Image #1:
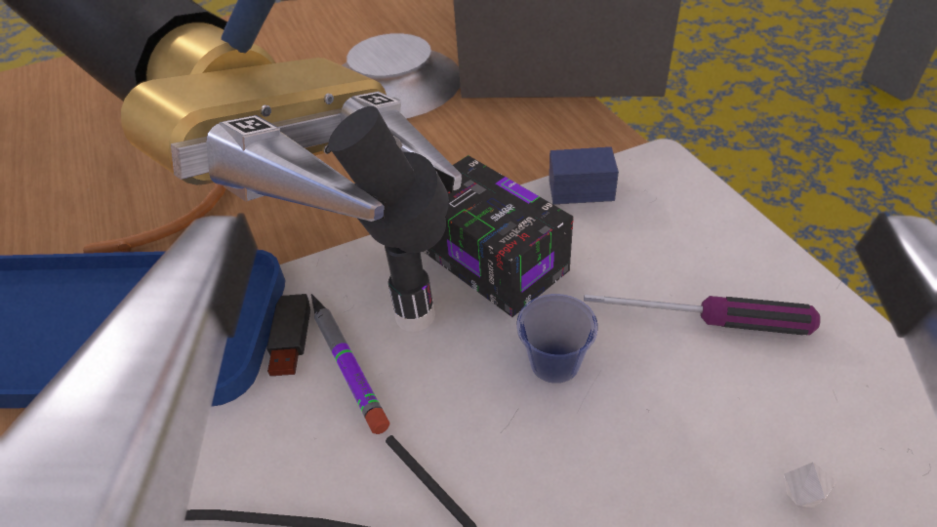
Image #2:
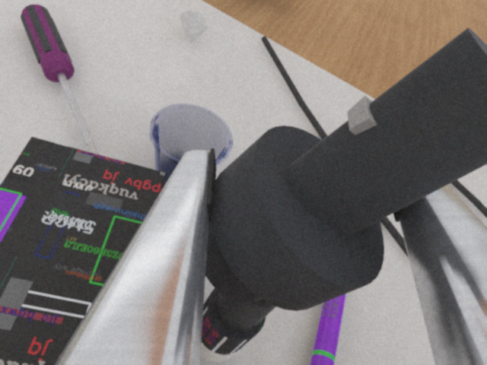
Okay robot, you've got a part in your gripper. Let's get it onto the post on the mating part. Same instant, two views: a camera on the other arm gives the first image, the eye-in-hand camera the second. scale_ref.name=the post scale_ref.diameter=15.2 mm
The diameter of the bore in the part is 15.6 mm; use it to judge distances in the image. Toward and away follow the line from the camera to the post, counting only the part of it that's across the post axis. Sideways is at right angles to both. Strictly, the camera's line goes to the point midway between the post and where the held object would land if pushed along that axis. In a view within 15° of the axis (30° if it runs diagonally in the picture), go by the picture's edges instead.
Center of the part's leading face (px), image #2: (237, 254)
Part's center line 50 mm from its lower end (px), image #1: (374, 160)
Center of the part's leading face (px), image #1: (419, 228)
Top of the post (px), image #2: (264, 277)
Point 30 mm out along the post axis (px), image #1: (391, 190)
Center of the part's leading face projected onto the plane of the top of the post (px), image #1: (420, 235)

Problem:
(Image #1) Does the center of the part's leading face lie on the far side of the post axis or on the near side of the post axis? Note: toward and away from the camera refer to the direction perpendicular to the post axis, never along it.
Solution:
Far side
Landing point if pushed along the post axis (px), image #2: (232, 261)

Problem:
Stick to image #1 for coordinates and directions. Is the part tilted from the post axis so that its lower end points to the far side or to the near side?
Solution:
Far side

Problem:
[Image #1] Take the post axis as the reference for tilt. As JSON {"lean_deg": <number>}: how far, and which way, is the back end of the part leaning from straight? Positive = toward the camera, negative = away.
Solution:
{"lean_deg": 12}
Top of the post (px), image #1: (401, 243)

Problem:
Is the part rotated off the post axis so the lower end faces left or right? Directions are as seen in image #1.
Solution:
Right
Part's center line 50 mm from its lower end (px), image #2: (403, 149)
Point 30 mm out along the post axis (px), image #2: (313, 219)
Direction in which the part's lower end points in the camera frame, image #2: [-0.60, 0.50, 0.62]
